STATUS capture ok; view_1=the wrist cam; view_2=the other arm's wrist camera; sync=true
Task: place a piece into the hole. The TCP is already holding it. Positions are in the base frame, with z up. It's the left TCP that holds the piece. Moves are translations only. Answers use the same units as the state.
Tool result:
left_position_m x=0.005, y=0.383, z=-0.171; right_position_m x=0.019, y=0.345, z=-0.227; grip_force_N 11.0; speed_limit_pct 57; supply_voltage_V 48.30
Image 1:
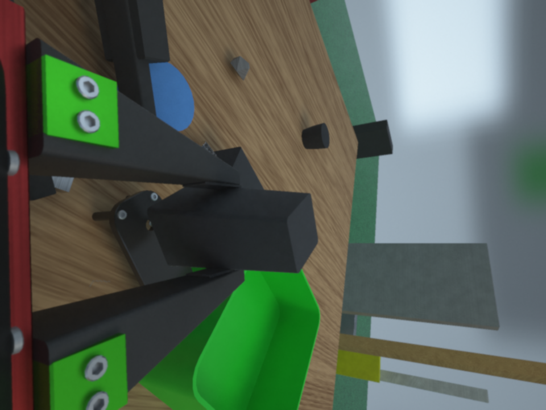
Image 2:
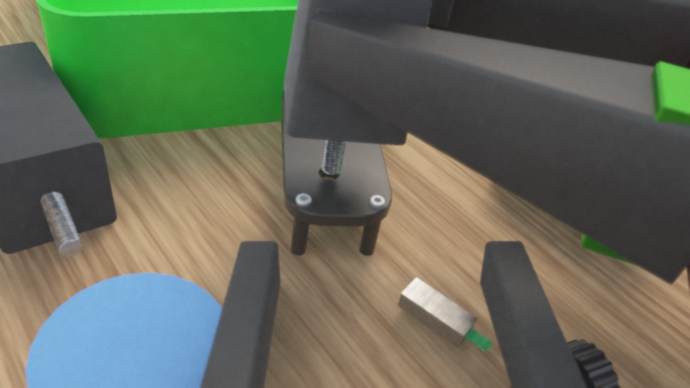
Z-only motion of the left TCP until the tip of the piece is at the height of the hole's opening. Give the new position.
x=0.005, y=0.383, z=-0.174
